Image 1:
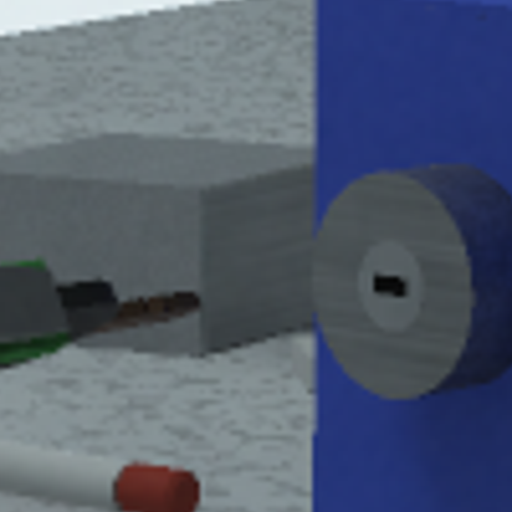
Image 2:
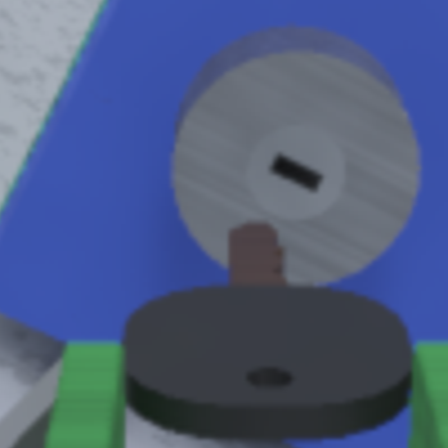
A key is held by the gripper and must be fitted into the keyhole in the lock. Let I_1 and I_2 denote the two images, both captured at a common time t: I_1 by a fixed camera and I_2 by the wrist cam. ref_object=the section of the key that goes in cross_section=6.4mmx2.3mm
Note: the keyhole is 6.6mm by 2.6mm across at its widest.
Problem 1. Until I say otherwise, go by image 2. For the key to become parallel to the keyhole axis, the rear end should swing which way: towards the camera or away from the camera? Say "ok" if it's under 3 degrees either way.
ok

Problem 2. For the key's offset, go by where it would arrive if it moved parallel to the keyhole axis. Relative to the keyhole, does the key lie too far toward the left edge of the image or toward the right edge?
It lies too far toward the left edge.

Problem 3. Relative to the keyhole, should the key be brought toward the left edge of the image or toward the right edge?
It should be brought toward the right edge.

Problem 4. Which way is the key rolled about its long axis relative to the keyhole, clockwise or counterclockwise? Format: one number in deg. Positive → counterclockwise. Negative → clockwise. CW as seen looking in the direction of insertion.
+27

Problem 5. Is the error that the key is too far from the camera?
No

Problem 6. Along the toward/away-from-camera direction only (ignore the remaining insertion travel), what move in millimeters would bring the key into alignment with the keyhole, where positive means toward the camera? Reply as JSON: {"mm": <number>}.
{"mm": -4.2}
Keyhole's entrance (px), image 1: [391, 285]
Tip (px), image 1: [194, 302]
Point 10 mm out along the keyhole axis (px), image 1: [338, 294]
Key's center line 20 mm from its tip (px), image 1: [79, 321]
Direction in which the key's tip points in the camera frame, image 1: [0.61, -0.02, 0.79]
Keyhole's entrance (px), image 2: [296, 173]
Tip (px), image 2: [258, 231]
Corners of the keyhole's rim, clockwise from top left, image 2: [278, 152], [324, 176], [314, 193], [268, 170]
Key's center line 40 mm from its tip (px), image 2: [269, 400]
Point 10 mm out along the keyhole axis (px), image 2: [300, 200]
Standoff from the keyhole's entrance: 29.8 mm
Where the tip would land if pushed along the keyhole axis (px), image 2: [252, 145]
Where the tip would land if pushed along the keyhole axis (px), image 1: [357, 275]
